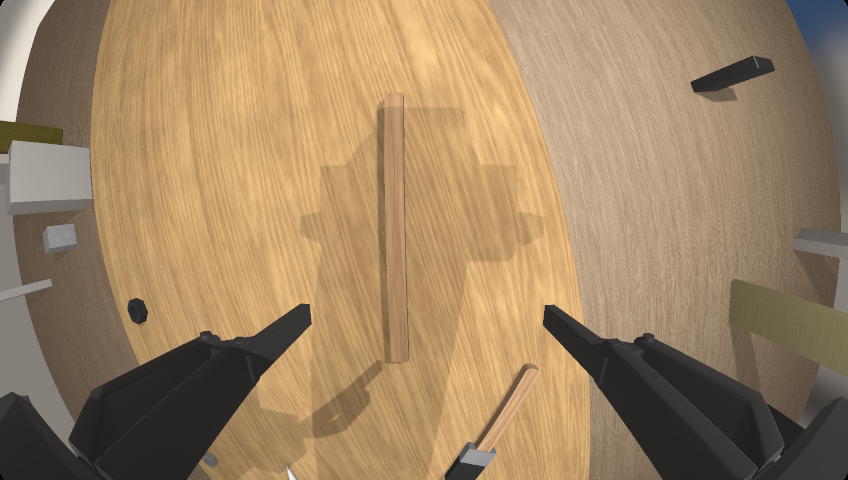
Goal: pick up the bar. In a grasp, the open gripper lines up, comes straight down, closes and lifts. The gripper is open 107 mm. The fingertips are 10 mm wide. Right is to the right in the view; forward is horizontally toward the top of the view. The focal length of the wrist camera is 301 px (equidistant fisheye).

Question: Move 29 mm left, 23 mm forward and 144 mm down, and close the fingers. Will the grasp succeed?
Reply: Yes.

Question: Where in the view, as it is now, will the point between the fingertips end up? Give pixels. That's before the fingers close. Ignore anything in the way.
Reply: [395, 235]

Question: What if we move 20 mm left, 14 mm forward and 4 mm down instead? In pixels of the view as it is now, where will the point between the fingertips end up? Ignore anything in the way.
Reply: [381, 284]

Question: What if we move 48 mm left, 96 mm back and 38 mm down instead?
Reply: [357, 422]

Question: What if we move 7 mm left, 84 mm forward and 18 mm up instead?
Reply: [409, 108]

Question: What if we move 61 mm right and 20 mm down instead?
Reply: [543, 301]
